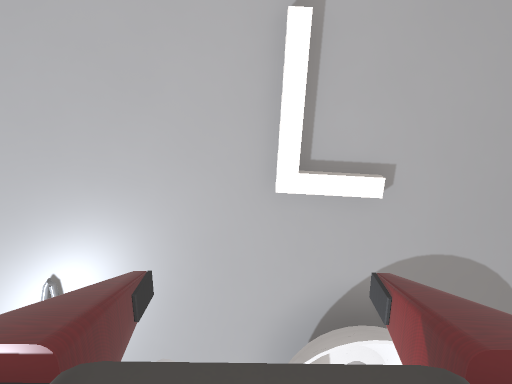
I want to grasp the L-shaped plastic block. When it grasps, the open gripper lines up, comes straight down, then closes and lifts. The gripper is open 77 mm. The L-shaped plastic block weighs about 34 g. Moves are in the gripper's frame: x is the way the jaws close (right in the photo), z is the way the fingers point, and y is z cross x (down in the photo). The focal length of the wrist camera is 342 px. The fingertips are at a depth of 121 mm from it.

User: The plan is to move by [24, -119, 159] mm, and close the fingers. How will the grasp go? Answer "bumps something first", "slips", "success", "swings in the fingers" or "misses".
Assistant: success

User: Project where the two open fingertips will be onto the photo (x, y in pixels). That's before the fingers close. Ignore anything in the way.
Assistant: [241, 17] and [350, 17]
